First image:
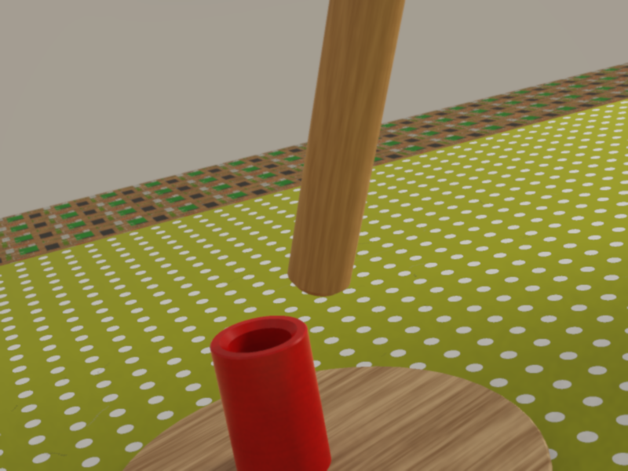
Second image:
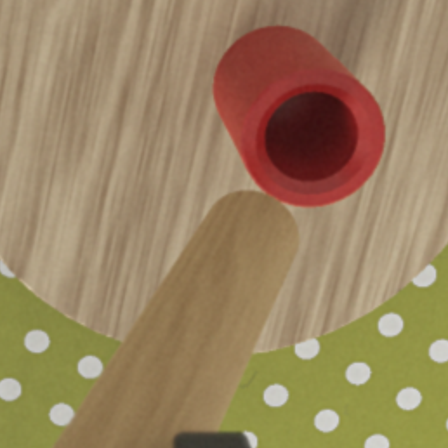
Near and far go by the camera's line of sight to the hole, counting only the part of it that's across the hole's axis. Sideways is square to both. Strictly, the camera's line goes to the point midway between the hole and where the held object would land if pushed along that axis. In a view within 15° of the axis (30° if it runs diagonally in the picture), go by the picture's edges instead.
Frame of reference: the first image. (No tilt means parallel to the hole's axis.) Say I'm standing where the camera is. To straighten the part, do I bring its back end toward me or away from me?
Away

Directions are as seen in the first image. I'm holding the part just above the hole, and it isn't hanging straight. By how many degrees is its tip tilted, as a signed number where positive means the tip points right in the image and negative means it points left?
-16.5°

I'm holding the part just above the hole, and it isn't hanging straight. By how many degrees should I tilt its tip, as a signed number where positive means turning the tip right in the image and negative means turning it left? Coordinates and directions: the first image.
16.5°

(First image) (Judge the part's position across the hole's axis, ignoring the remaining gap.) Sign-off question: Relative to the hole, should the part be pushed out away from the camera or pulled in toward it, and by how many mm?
In toward the camera, 1 mm

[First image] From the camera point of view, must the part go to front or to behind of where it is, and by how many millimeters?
To front, 1 mm

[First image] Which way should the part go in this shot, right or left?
It should go left.

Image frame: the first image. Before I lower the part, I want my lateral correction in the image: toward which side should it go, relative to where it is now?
The left.

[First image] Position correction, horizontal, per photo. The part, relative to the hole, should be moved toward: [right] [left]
Left
